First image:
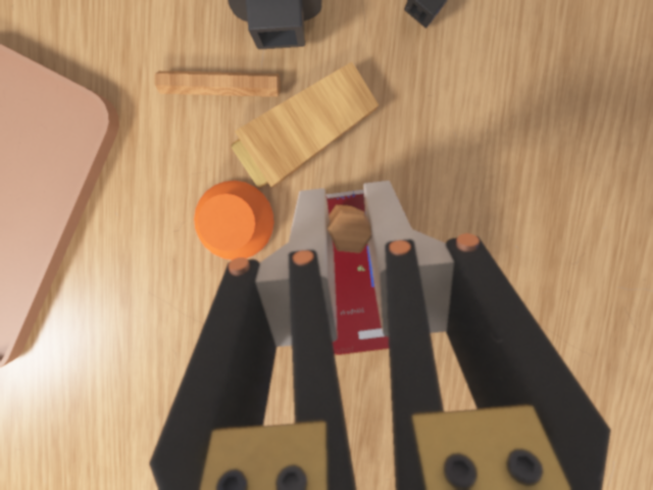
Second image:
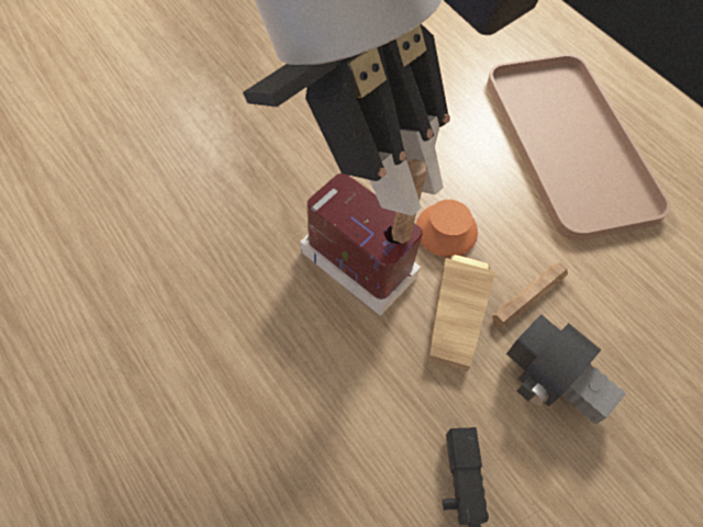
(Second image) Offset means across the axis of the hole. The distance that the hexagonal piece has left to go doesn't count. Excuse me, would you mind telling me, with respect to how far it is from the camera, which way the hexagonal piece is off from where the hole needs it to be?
Too near the camera

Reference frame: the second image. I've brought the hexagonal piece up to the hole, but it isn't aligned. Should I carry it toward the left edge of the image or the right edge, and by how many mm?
The left edge, 4.2 mm

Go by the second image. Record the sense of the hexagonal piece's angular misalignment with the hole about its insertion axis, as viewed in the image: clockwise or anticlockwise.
clockwise

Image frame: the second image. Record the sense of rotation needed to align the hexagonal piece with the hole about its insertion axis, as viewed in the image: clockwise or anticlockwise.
anticlockwise

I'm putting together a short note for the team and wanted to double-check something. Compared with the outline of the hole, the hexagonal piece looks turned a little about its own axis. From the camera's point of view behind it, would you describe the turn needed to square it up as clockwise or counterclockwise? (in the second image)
Counterclockwise
